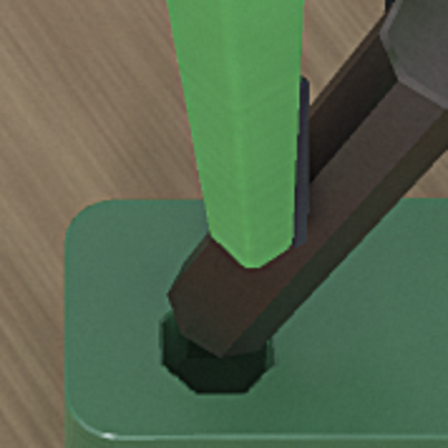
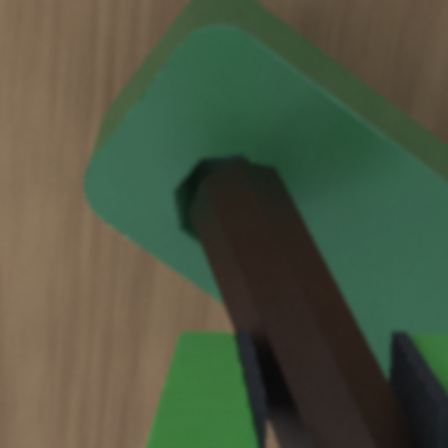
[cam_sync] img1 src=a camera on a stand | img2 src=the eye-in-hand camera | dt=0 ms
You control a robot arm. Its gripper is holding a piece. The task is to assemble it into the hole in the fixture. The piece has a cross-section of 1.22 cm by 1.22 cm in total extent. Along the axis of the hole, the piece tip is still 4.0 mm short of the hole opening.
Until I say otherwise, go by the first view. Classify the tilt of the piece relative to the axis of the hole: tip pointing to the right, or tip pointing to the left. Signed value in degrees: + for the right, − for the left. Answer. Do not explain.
-18
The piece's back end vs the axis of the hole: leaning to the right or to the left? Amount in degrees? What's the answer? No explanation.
right, 18 degrees
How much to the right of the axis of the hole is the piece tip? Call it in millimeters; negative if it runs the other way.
0
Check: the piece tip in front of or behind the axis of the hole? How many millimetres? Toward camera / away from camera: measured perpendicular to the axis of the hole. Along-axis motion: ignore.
behind, 2 mm
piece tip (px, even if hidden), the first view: (219, 307)
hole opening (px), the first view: (217, 342)
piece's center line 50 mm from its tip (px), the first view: (412, 85)
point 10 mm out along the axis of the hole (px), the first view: (223, 302)
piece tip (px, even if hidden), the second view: (239, 202)
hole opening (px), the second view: (227, 204)
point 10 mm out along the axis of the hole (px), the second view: (226, 234)
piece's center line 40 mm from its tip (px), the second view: (336, 416)
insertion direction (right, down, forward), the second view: [0.09, -0.39, 0.92]
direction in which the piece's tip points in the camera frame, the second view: [-0.16, -0.55, 0.82]
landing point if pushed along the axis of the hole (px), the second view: (239, 190)
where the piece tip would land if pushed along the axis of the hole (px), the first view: (217, 323)
